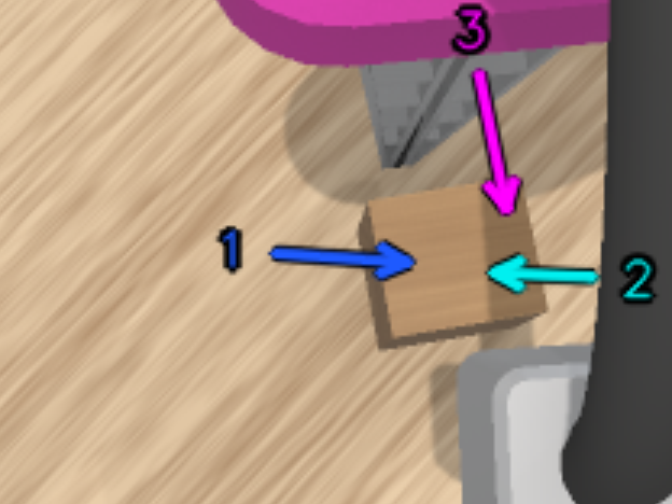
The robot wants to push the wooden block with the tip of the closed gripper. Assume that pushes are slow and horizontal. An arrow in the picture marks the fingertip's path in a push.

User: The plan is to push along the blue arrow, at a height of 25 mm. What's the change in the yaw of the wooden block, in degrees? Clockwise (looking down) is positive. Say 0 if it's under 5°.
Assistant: 0

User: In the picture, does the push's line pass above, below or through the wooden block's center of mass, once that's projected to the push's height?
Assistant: Through it

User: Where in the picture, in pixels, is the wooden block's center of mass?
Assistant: (445, 268)

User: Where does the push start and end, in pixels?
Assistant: From (275, 253) to (406, 262)
